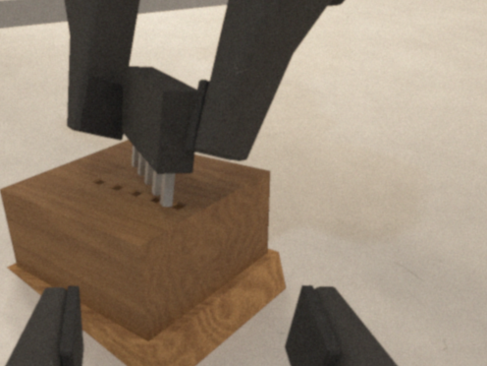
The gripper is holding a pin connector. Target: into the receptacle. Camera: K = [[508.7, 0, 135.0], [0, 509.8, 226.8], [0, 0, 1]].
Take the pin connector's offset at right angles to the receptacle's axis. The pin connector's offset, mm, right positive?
4 mm
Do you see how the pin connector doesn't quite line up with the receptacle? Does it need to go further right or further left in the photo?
It needs to go further left.
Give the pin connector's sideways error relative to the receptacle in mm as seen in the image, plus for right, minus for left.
+4 mm
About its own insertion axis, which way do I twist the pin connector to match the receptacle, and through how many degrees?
Counterclockwise, through 32 degrees.
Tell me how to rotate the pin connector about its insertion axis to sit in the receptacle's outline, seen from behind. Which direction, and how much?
Counterclockwise, 32 degrees
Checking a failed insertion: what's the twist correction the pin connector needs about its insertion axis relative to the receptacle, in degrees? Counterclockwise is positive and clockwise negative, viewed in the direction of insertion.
32°
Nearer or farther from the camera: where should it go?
farther
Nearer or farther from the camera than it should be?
nearer
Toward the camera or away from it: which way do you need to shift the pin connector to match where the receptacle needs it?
Away
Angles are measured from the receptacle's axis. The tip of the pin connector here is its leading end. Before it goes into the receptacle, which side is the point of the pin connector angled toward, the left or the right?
It's angled toward the left.
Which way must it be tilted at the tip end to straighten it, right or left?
right
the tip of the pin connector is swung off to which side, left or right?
left
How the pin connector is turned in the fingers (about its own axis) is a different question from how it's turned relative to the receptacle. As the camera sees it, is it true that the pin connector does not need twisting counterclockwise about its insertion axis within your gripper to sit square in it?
No
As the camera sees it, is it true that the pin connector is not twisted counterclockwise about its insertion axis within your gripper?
Yes
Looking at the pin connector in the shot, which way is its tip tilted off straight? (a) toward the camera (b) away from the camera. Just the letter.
a
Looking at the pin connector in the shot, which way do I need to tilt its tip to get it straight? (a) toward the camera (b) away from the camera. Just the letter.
b
